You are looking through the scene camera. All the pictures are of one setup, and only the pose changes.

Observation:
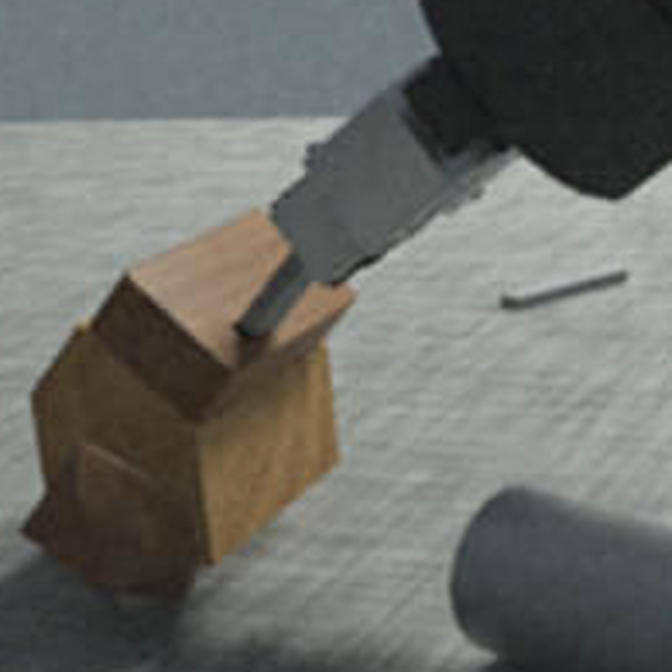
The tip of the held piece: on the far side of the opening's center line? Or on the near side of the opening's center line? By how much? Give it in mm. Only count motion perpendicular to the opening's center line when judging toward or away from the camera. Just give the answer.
Far side, 1.8 mm
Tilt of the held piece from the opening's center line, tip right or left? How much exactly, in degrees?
0°
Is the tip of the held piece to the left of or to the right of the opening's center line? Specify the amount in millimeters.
Right, 1.1 mm
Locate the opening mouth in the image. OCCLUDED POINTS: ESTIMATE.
[250, 326]

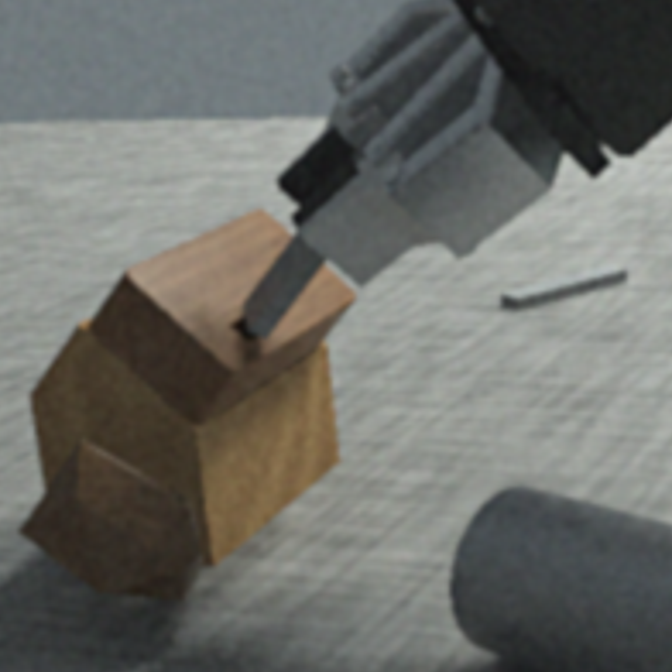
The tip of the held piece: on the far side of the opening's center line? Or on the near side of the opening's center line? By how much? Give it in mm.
0.0 mm
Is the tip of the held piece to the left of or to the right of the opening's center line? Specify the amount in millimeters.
0.0 mm
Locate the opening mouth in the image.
[250, 326]

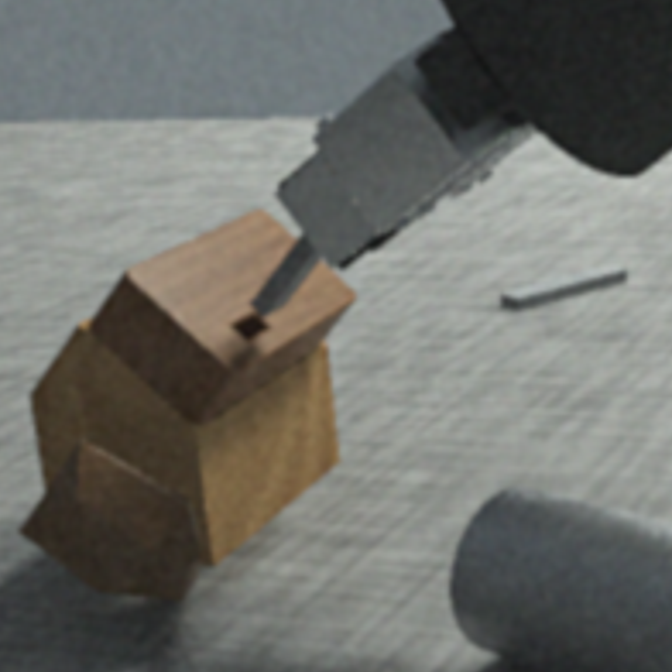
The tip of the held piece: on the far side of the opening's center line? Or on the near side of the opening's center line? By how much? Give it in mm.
0.0 mm
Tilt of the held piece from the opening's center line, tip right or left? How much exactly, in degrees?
0°
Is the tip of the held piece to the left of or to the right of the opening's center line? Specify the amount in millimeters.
0.0 mm
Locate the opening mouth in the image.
[250, 326]

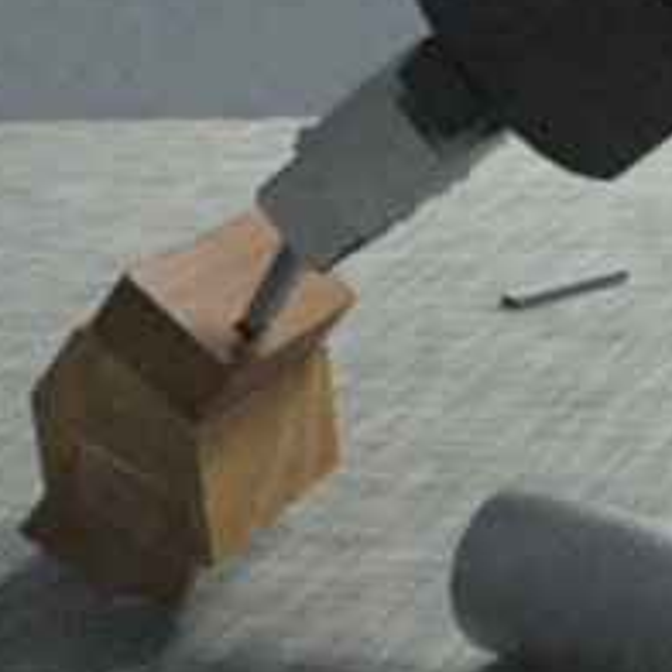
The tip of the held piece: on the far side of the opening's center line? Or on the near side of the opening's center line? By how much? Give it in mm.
Near side, 1.5 mm
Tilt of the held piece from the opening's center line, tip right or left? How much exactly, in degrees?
Right, 8°
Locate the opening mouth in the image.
[250, 326]

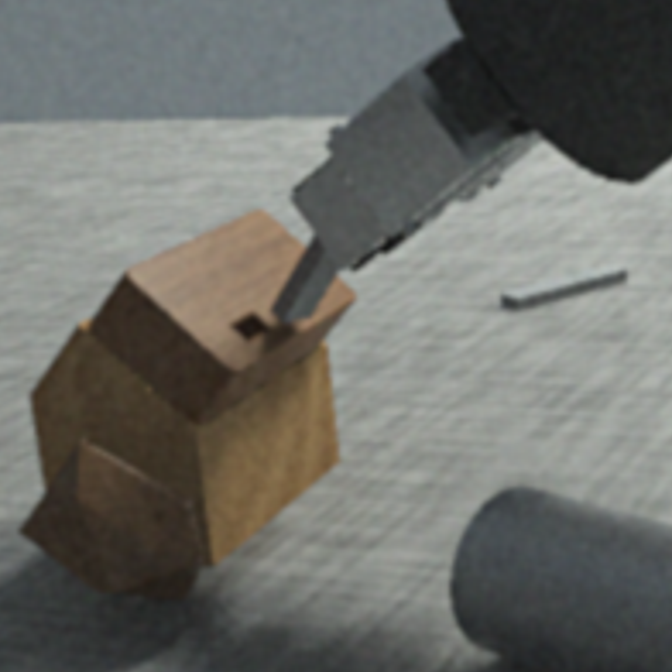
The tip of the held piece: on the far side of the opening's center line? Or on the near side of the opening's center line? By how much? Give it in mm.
Far side, 11.8 mm
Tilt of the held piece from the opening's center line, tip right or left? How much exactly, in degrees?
Right, 6°
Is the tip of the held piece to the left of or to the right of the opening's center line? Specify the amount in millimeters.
Right, 5.9 mm
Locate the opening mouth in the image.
[250, 326]

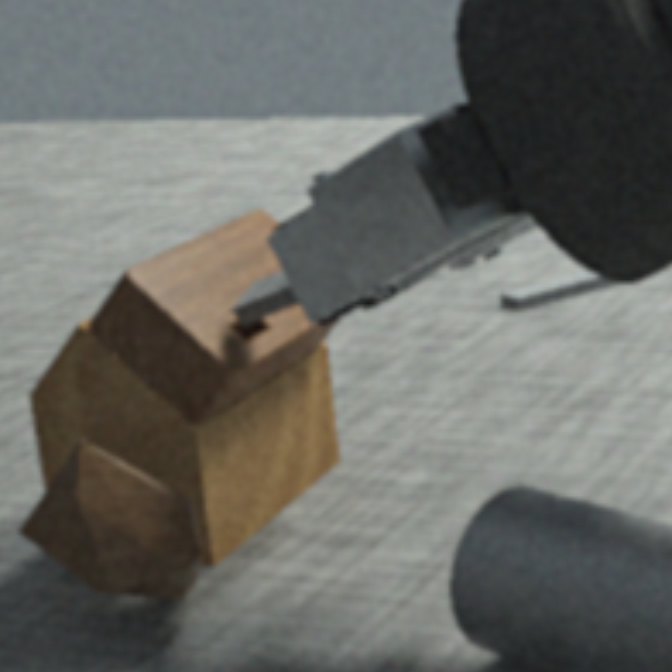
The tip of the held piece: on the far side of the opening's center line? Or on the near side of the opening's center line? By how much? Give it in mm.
Near side, 0.9 mm
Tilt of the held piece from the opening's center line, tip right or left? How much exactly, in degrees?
Left, 22°
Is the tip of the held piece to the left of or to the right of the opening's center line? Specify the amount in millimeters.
Left, 4.0 mm
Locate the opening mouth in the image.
[250, 326]
